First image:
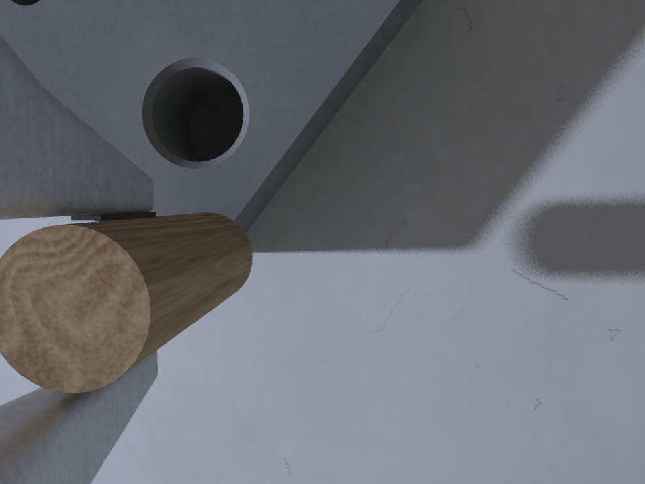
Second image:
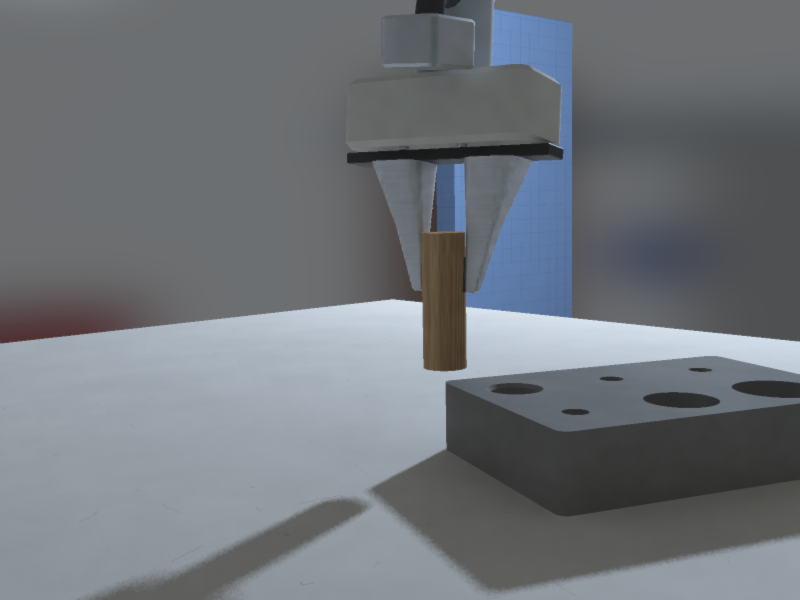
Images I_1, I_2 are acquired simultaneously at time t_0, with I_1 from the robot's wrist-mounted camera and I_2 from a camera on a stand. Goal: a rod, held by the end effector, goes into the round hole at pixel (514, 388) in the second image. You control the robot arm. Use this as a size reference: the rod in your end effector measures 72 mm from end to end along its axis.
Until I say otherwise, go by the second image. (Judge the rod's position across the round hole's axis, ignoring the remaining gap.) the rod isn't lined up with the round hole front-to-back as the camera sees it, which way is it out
back, away from the camera
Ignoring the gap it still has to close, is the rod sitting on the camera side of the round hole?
No
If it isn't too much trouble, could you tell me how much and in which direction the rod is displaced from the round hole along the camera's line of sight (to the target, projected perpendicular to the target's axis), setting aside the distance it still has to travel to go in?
12.1 mm away from the camera
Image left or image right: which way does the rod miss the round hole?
Image left
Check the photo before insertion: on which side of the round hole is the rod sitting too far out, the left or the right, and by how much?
The left, 36.7 mm
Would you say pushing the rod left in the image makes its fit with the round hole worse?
Yes
